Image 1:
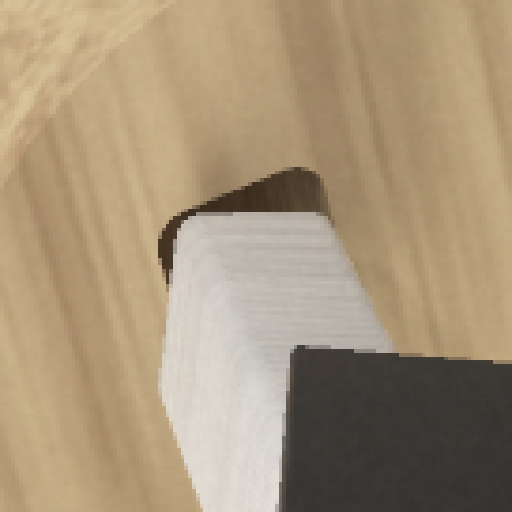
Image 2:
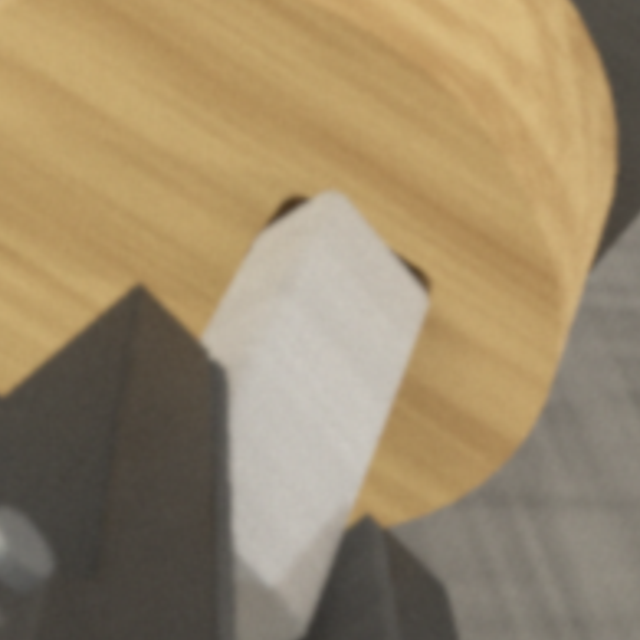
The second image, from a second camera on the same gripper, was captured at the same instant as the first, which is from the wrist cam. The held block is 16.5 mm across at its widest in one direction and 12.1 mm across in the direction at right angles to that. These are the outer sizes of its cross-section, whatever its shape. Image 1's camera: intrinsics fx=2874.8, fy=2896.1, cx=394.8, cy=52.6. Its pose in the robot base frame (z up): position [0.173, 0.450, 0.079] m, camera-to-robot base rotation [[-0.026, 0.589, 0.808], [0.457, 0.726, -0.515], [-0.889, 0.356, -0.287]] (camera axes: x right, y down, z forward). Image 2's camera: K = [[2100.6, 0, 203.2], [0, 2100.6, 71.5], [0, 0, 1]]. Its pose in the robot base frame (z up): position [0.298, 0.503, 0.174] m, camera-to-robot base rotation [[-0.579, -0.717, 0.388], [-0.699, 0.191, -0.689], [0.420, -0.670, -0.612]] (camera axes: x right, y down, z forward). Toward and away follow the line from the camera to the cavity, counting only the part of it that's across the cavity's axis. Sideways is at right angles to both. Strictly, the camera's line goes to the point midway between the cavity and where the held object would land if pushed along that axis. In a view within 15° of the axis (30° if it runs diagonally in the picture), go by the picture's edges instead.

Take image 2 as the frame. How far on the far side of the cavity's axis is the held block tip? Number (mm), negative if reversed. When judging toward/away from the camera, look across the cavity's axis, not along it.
-2

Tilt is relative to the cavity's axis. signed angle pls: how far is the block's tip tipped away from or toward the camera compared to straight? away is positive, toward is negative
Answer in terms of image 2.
+9°

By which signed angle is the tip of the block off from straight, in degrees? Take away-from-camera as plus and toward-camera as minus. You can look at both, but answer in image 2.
+9°

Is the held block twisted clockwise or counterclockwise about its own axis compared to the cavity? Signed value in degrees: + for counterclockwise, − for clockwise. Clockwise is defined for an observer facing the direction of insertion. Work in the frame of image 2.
-19

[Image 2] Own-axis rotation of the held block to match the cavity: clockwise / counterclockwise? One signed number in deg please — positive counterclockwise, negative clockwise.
19

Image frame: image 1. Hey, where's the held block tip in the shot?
(245, 308)

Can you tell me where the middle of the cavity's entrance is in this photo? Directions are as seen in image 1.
(260, 291)

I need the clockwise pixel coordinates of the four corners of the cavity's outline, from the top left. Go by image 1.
(149, 225), (317, 156), (365, 354), (205, 424)

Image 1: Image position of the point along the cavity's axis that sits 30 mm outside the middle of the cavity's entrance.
(427, 481)

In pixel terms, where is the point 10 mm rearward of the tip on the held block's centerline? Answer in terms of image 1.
(275, 377)

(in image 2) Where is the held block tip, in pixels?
(341, 272)

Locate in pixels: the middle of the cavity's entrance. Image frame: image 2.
(336, 274)

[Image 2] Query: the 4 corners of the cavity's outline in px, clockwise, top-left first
(292, 185), (442, 280), (378, 359), (235, 268)

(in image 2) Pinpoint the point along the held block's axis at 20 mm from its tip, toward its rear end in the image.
(295, 371)

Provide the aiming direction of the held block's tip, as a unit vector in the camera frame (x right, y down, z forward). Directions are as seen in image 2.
[0.28, -0.39, 0.88]

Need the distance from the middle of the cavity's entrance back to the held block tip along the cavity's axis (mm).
1

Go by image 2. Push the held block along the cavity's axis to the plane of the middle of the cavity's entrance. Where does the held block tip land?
(345, 263)

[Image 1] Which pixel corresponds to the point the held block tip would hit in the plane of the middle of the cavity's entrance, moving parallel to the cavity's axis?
(237, 300)
